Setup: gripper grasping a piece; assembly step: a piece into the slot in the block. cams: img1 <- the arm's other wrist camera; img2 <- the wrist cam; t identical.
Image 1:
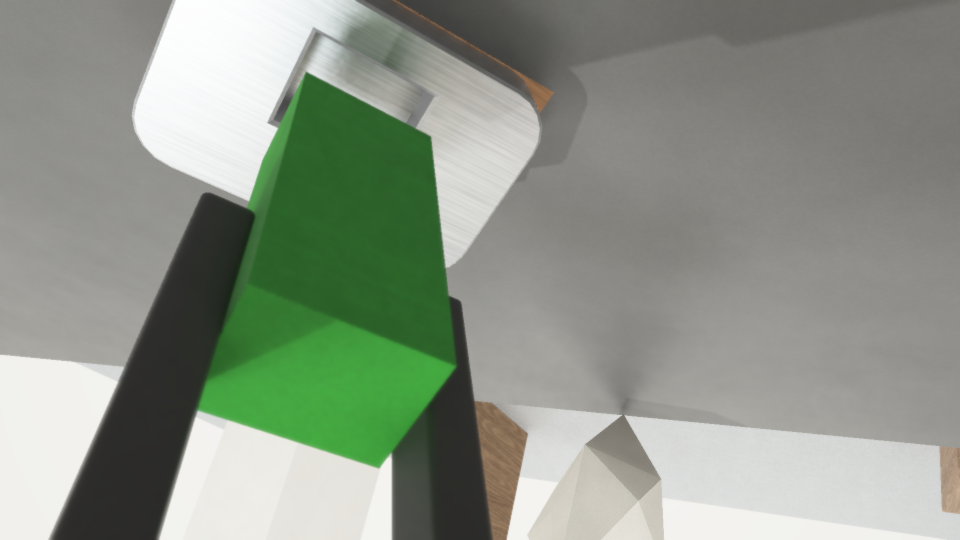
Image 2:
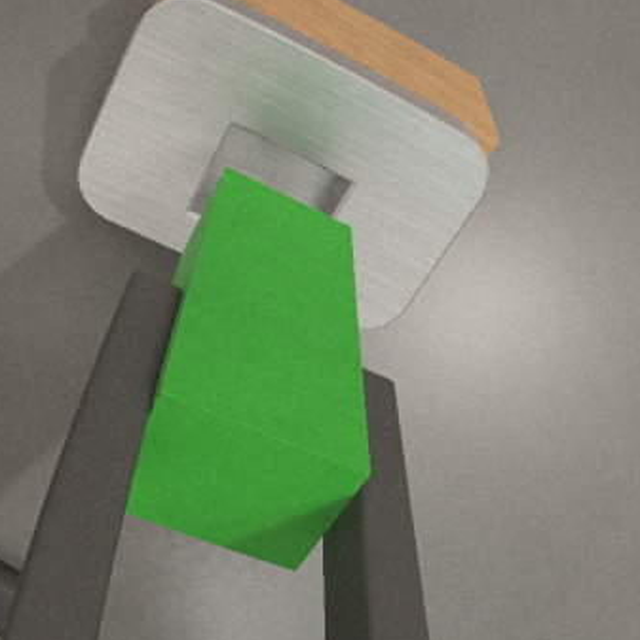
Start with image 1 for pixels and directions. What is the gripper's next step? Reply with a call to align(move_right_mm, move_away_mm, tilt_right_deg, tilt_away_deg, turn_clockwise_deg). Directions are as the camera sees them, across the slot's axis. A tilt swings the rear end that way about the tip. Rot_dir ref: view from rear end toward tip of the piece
align(0.4, 0.1, 0, 0, 0)
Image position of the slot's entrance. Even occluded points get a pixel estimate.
x=353, y=109
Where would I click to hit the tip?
x=347, y=147
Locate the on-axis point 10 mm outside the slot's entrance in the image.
x=351, y=129
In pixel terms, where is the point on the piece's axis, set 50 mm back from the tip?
x=328, y=314
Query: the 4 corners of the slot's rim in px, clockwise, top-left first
x=315, y=33, x=434, y=97, x=387, y=177, x=272, y=121
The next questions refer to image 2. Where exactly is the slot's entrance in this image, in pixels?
x=269, y=198
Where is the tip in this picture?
x=265, y=239
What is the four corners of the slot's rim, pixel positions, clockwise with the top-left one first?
x=233, y=126, x=351, y=184, x=303, y=265, x=189, y=212
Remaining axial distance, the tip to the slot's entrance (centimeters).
1.9 cm
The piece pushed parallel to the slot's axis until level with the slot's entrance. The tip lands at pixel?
x=271, y=198
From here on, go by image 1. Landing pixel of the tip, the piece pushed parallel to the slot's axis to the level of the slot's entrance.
x=351, y=108
